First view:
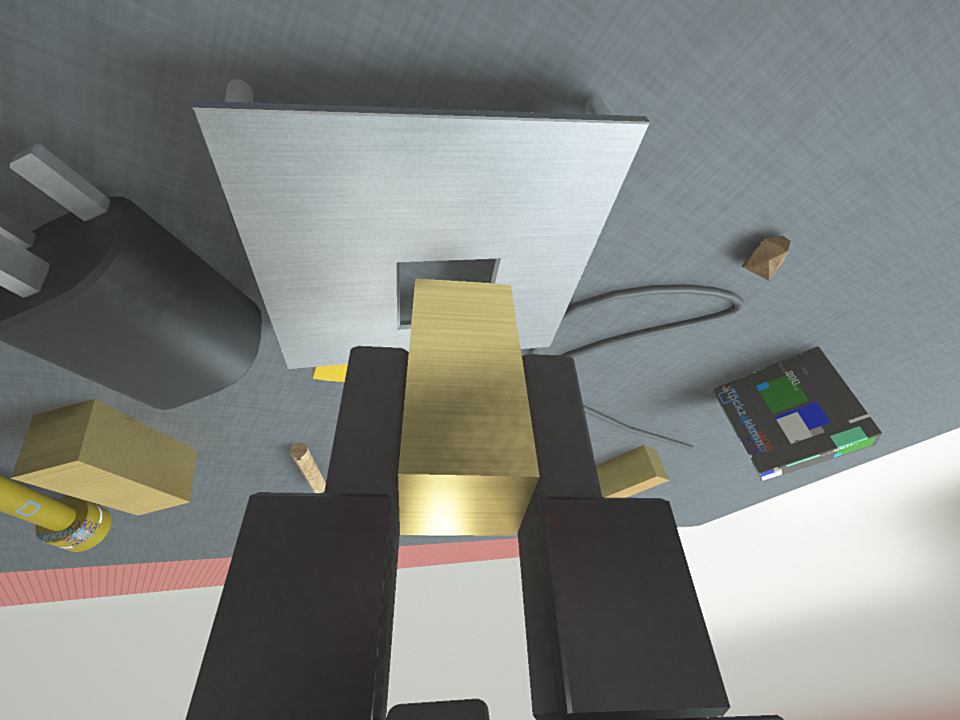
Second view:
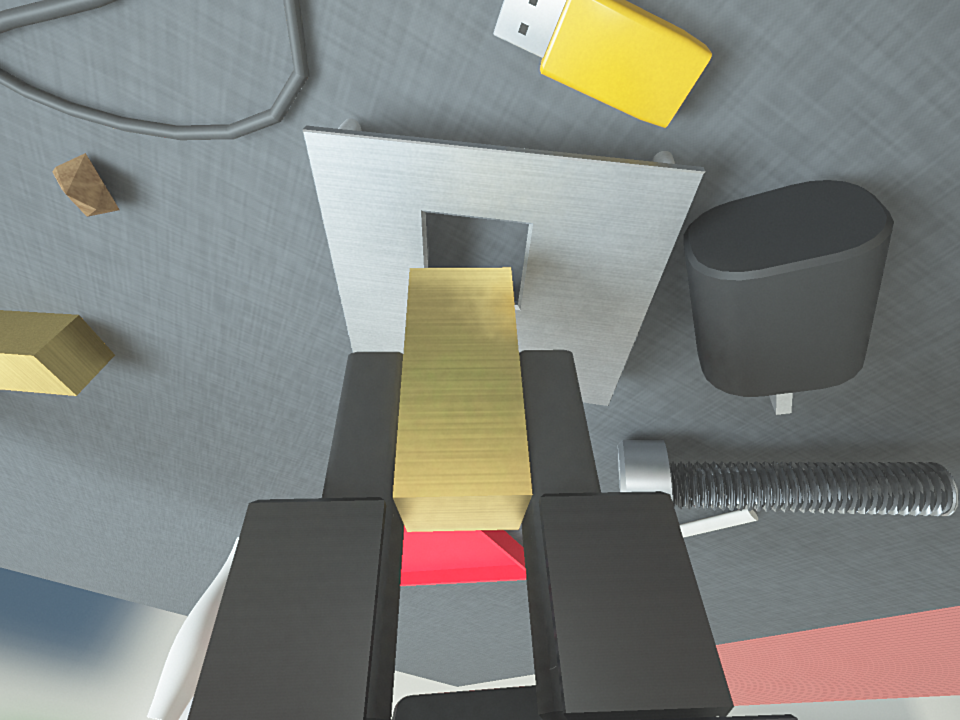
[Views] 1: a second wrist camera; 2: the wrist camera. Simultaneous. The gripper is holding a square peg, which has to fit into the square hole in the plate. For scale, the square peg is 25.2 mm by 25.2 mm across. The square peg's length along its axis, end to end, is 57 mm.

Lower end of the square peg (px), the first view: (459, 318)
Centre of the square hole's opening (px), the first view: (445, 296)
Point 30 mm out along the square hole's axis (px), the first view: (463, 379)
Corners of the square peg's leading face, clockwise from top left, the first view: (415, 278), (511, 284), (497, 351), (414, 347)
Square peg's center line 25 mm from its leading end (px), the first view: (461, 385)
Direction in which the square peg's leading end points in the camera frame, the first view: [-0.04, -0.73, 0.69]
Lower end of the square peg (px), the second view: (460, 301)
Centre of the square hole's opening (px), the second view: (474, 264)
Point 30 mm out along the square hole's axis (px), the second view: (455, 336)
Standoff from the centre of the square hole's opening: 0.012 m
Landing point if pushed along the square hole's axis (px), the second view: (467, 275)
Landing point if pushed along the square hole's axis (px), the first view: (452, 286)

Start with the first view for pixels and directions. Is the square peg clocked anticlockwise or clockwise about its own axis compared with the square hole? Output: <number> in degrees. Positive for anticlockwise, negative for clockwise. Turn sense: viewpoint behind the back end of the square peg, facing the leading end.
+1

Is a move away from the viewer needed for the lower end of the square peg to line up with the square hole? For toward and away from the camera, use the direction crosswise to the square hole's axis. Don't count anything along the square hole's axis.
Yes

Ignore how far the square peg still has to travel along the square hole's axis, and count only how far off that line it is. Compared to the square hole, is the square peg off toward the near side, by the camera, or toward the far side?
Toward the near side, 4 mm.

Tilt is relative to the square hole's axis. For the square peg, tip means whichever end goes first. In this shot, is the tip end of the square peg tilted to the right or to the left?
It's tilted to the right.

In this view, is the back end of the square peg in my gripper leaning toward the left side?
Yes

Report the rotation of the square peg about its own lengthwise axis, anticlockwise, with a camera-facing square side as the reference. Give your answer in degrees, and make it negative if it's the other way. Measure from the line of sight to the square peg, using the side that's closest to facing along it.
-5

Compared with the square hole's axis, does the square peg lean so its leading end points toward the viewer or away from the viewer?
Away

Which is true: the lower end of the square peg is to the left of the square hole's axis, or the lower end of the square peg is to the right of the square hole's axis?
Right

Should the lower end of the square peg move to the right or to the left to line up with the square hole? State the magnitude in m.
Left, 0.003 m
